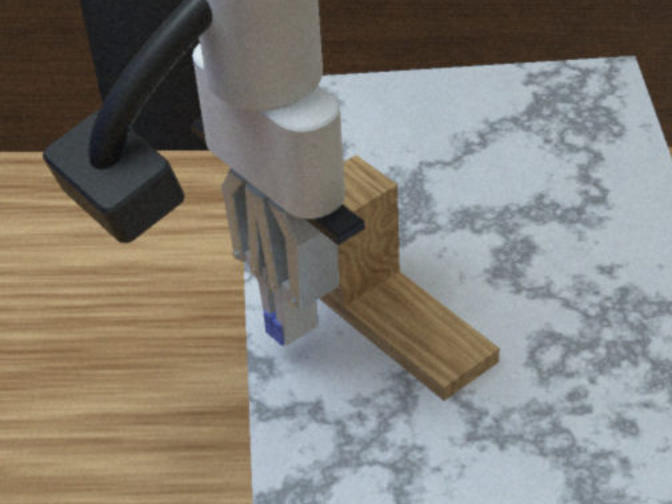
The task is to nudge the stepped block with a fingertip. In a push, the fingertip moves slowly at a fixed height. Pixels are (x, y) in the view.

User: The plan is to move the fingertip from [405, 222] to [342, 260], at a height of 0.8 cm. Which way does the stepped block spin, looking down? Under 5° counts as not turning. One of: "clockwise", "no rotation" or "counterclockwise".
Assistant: counterclockwise
